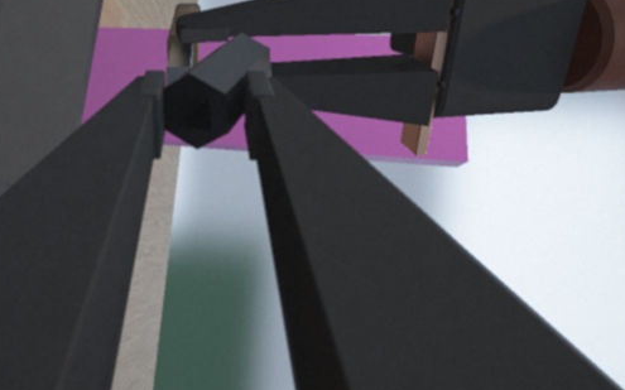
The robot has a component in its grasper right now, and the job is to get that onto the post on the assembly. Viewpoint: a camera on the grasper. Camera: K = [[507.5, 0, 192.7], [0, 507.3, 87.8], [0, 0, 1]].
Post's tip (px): (178, 78)
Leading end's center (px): (244, 63)
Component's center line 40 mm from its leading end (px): (205, 100)
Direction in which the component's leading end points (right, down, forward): [0.37, -0.31, 0.87]
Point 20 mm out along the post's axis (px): (175, 98)
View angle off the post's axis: 20 degrees
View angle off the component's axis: 23 degrees
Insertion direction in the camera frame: [0.02, -0.35, 0.94]
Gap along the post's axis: 0.77 cm
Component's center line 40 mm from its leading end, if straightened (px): (253, 106)
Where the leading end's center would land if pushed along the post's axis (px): (242, 56)
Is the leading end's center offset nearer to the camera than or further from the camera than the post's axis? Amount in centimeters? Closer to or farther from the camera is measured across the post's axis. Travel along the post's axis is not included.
Nearer, 0.80 cm
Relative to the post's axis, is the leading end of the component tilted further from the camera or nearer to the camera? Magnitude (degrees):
Further, 2 degrees
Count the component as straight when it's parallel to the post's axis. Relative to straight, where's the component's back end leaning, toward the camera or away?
It's leaning toward the camera.
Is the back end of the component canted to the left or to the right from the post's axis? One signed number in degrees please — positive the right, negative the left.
-20
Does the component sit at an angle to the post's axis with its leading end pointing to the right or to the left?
Right
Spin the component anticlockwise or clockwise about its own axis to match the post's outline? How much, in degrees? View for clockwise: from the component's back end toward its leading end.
Clockwise, 6 degrees
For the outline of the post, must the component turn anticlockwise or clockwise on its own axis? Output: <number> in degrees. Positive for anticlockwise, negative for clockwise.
-6
